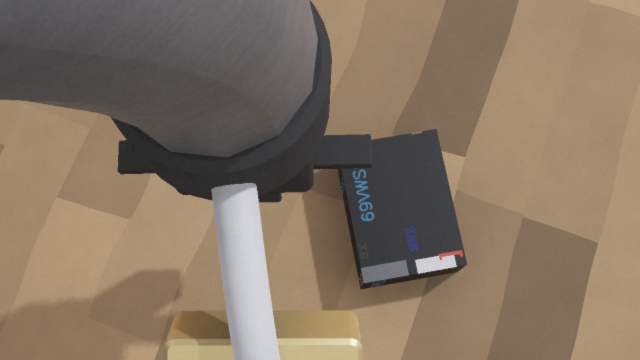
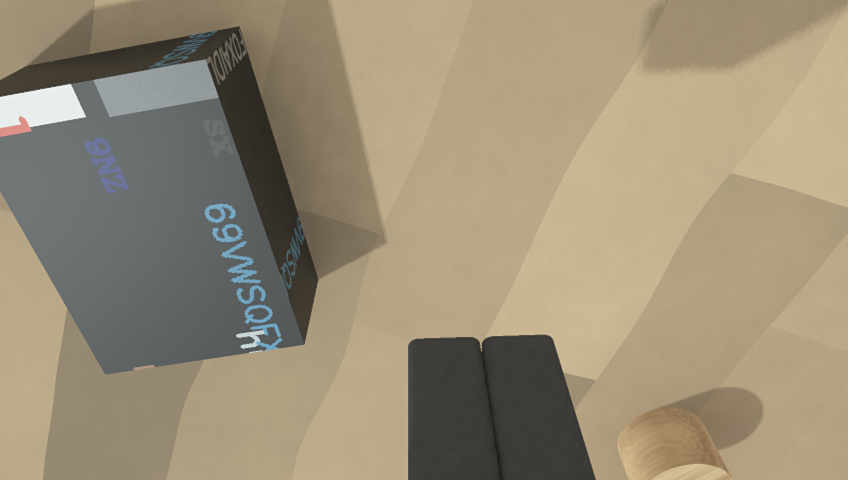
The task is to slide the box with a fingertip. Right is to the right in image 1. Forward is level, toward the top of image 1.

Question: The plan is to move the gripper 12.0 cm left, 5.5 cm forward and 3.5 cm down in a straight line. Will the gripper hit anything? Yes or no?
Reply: No
